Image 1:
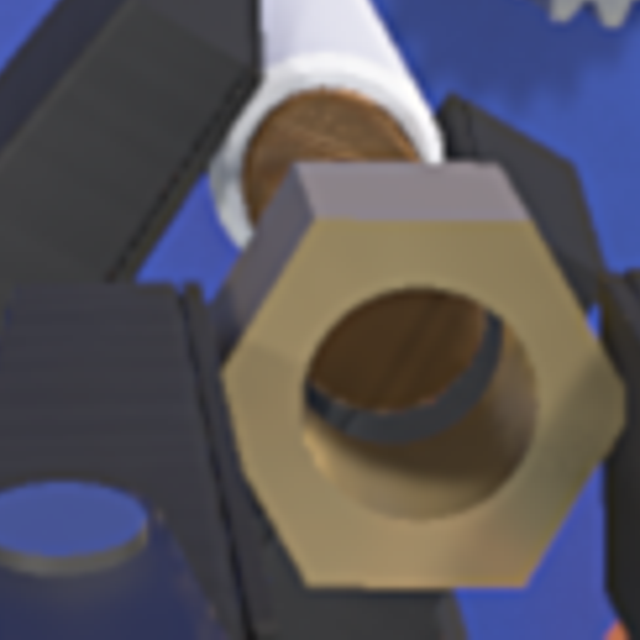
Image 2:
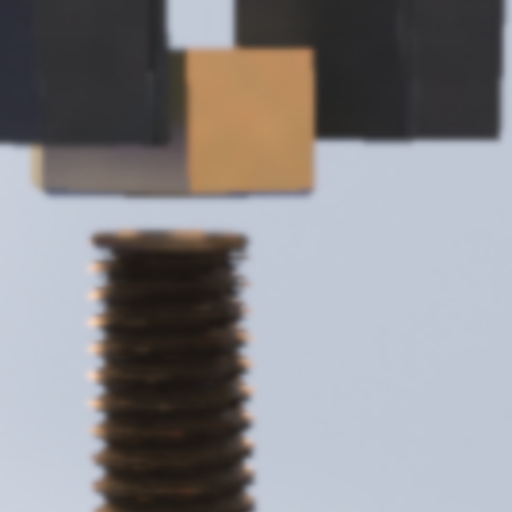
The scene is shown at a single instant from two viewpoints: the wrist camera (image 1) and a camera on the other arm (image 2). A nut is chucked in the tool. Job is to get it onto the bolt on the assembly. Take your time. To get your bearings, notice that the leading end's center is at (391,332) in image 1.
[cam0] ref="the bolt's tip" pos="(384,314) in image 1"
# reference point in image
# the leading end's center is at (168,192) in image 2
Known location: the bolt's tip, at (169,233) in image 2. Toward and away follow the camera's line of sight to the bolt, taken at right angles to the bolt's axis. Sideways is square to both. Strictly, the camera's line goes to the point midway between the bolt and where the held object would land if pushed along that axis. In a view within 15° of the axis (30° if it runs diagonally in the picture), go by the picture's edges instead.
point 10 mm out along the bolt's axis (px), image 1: (425,417)
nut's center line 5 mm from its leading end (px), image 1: (412,384)
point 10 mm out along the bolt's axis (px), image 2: (164,25)
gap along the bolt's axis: 1.9 mm
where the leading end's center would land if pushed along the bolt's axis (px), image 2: (169,233)
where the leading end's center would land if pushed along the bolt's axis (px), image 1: (384,314)
